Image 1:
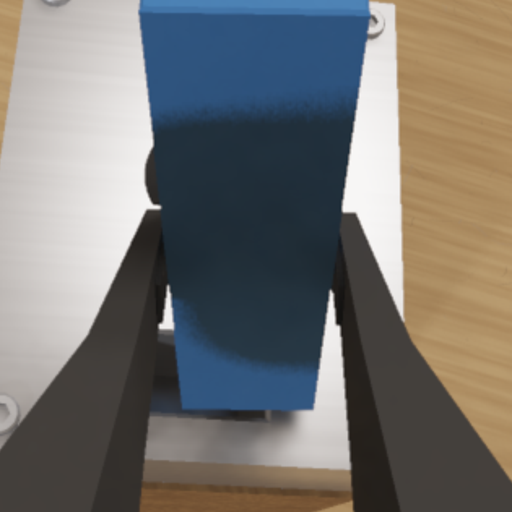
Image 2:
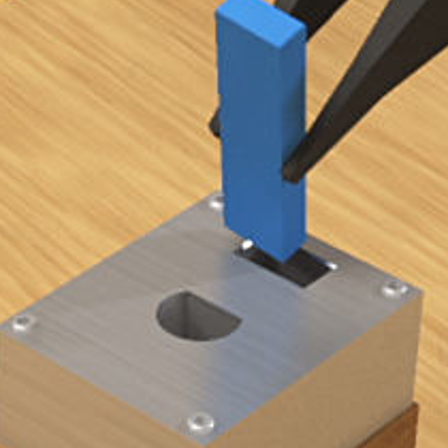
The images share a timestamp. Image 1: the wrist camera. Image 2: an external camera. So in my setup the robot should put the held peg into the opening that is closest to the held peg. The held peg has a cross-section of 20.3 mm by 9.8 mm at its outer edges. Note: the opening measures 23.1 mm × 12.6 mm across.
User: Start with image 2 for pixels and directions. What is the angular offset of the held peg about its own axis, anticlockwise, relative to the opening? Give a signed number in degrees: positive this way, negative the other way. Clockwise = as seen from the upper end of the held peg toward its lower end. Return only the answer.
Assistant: 0
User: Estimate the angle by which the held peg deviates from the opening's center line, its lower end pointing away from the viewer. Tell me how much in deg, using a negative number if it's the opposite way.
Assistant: 17
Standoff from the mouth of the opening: 4 mm
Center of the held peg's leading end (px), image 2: (265, 234)
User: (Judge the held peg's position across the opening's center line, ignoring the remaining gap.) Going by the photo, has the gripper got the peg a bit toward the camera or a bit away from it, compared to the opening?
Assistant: A bit away from the camera, 6 mm.
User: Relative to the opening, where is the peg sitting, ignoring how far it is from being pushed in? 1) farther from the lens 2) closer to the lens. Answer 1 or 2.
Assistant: 1
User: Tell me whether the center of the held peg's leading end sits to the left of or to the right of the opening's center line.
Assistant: Left
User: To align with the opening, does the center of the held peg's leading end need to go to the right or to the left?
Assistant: Right
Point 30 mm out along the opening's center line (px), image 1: (217, 330)
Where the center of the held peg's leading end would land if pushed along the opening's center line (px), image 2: (264, 245)
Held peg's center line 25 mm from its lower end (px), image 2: (263, 172)
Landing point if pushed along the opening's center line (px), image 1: (245, 385)
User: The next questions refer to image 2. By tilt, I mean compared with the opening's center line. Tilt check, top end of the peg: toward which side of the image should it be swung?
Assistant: Right
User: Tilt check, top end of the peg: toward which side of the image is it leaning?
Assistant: Left
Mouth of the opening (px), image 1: (196, 374)
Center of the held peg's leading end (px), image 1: (248, 381)
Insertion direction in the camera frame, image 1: [-0.14, 0.38, 0.91]
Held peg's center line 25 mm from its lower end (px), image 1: (249, 300)
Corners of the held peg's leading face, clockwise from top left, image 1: (185, 352), (312, 354), (313, 411), (182, 409)
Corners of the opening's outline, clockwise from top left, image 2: (235, 252), (265, 232), (333, 266), (303, 286)
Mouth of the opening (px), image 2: (284, 259)
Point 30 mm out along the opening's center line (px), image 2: (290, 163)
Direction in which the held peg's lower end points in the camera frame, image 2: [0.07, 0.64, 0.77]
